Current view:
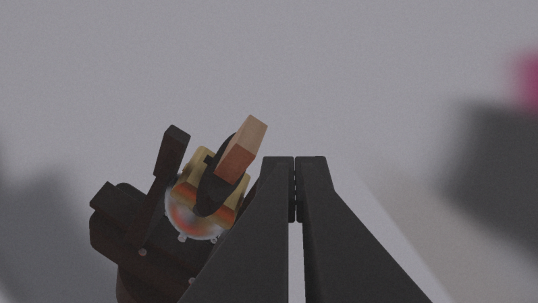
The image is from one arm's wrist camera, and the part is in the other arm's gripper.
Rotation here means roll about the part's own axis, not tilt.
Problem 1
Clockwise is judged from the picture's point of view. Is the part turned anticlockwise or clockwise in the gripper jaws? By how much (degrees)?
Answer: 4° anticlockwise
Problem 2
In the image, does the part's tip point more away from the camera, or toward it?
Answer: toward
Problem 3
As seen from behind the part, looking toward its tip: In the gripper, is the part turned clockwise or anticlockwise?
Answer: clockwise
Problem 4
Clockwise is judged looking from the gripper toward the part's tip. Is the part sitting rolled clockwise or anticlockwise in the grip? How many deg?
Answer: 4° clockwise
